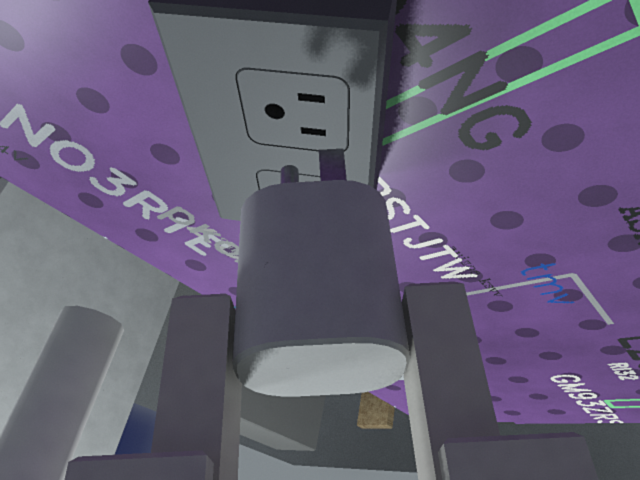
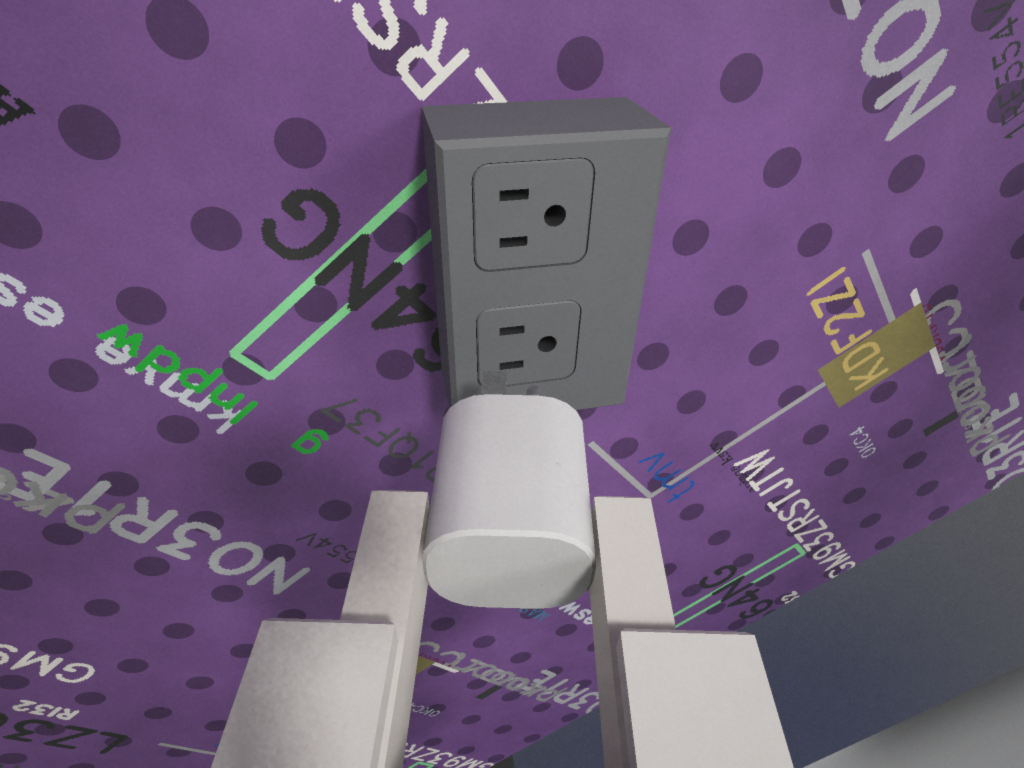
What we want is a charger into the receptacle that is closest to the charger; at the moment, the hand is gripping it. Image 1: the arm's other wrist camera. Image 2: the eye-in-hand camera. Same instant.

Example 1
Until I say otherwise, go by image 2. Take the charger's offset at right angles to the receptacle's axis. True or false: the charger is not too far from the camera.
True

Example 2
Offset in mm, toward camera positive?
3 mm

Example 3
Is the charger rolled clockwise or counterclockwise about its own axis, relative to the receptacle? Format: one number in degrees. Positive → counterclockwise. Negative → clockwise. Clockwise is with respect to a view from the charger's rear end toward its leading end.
0

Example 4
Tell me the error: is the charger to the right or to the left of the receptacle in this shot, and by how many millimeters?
To the left, 8 millimeters

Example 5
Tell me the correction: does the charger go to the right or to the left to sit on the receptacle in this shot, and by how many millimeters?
To the right, 8 millimeters

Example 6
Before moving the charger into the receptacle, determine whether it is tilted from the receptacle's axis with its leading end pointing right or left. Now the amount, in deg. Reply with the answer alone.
Right, 13°

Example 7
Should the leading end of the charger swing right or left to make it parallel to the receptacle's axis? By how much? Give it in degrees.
Left, 13°
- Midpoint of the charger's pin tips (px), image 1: x=311, y=168
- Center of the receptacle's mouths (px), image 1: x=294, y=113
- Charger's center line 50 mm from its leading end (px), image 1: x=320, y=345
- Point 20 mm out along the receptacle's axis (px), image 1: x=278, y=166
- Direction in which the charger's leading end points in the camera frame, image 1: [-0.04, -0.82, 0.58]
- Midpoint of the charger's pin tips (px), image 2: x=513, y=390
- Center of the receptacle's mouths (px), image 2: x=528, y=346
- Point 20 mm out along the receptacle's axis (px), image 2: x=545, y=387
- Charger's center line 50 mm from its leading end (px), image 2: x=509, y=549
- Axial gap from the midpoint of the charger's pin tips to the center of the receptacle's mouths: 19 mm
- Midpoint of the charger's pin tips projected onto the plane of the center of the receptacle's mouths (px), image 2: x=499, y=349
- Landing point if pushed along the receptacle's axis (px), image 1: x=325, y=116
